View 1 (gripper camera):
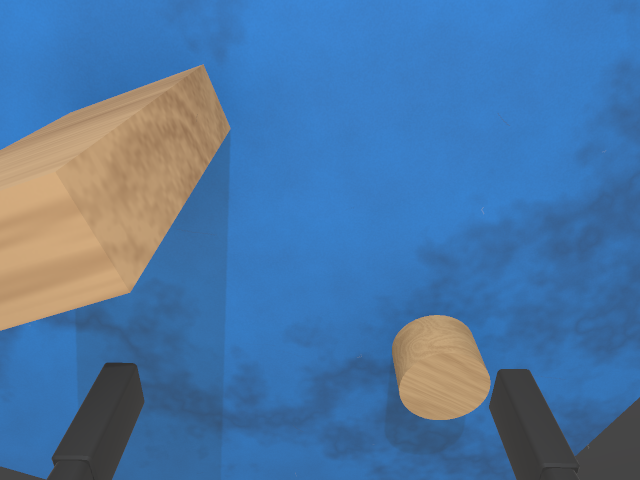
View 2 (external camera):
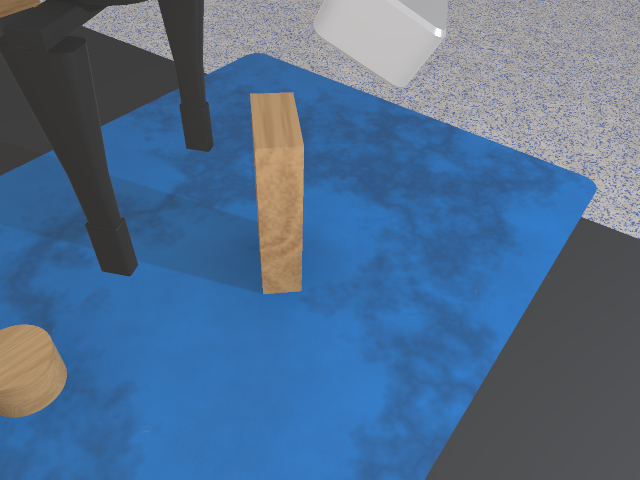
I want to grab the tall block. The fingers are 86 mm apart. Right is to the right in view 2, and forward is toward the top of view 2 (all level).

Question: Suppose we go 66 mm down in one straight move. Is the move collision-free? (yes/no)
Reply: yes
